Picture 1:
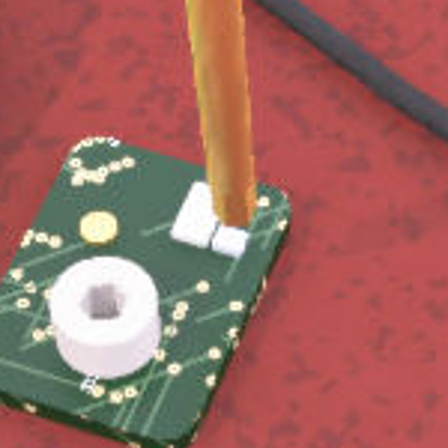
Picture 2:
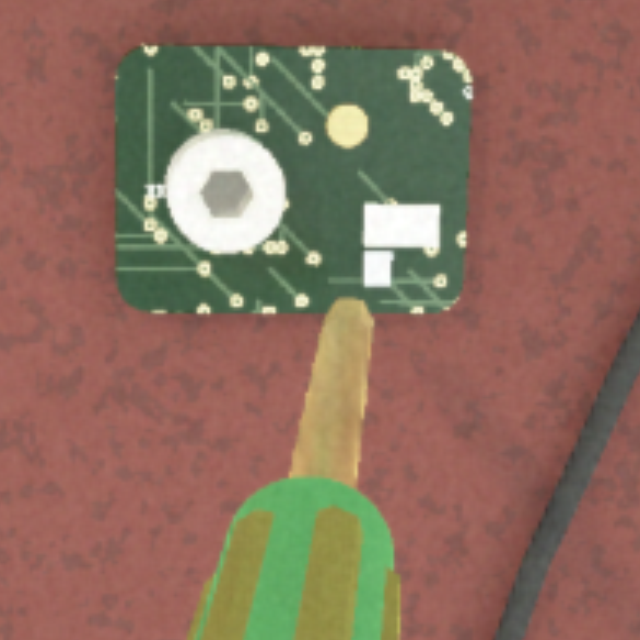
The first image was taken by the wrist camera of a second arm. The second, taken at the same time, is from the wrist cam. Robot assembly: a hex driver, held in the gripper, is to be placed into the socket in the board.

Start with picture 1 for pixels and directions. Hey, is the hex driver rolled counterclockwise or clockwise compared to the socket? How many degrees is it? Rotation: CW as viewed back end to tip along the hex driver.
0.5 deg clockwise
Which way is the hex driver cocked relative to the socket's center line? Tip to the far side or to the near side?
Far side
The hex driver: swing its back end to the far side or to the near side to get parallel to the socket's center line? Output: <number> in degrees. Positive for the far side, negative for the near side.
11.3
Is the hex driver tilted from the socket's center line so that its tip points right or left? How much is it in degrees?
2.4 deg right
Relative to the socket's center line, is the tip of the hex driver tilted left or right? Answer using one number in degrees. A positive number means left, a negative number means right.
-2.4
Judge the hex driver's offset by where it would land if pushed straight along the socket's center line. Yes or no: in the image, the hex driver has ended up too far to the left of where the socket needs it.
No
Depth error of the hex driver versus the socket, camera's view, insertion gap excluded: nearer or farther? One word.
farther
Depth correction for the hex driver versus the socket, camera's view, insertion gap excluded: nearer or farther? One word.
nearer
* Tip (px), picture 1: (234, 210)
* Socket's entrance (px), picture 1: (103, 299)
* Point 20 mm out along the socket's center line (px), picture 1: (89, 206)
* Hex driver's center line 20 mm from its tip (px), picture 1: (227, 136)
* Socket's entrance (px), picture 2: (227, 194)
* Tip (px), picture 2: (349, 319)
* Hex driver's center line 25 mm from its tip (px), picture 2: (339, 380)
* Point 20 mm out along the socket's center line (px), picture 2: (241, 220)
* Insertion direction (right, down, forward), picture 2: [0.03, -0.28, 0.96]
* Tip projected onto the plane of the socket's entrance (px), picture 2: (339, 305)
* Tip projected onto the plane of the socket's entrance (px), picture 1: (236, 246)
